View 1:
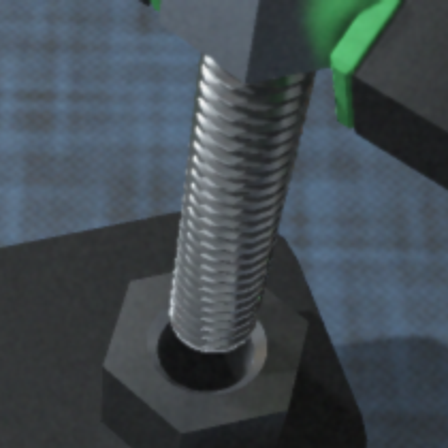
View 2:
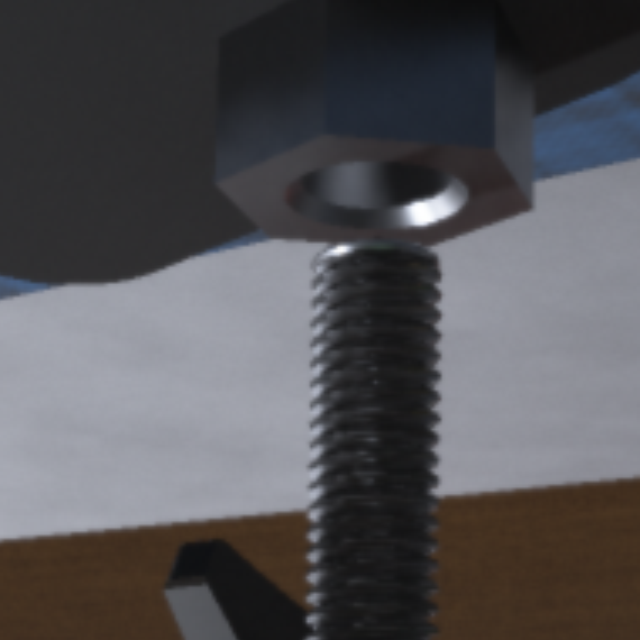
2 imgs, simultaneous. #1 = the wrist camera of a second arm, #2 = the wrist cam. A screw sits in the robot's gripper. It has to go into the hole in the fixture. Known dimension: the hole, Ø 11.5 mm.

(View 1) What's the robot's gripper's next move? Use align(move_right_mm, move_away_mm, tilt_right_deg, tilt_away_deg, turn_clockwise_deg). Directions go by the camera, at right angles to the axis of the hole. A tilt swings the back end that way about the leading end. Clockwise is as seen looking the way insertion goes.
align(-0.1, 0.1, 0, 0, 0)
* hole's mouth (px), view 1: (206, 343)
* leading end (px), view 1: (212, 318)
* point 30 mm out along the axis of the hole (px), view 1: (240, 151)
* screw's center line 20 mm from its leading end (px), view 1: (235, 190)
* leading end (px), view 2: (376, 259)
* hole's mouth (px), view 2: (375, 196)
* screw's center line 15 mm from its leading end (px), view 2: (374, 450)
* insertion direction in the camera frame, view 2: [0.04, -0.97, 0.22]
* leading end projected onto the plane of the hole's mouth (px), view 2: (377, 196)
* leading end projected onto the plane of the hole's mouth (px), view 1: (207, 344)
